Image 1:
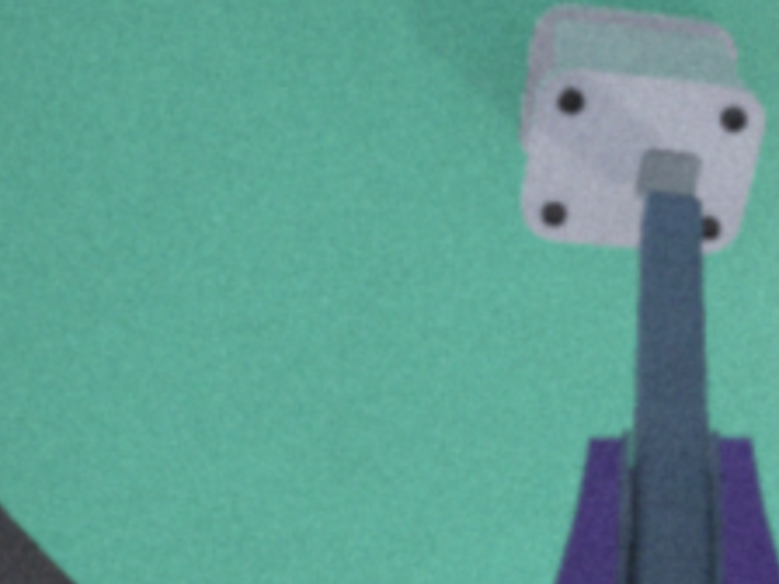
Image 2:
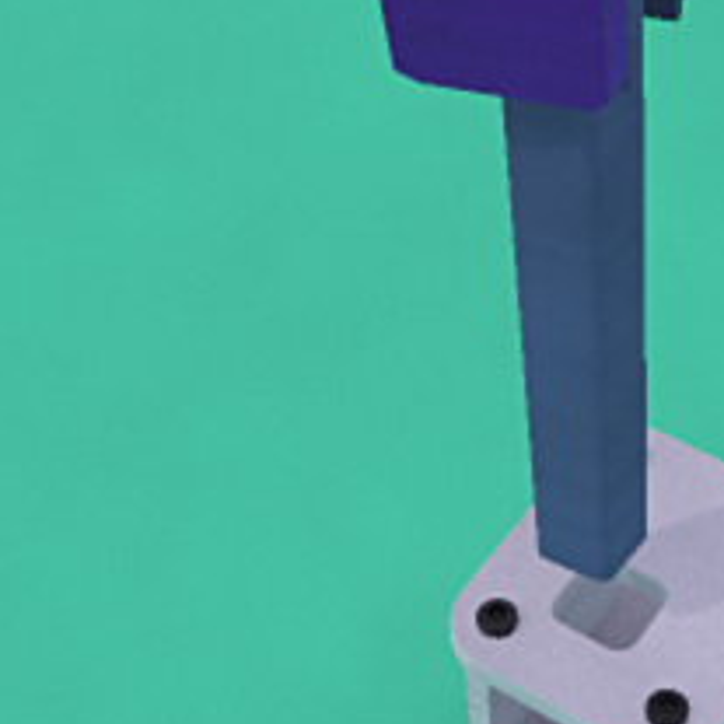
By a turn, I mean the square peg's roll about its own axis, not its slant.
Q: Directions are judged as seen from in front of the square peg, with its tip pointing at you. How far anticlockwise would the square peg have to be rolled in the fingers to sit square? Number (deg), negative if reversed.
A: -10
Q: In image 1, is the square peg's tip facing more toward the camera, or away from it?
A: away
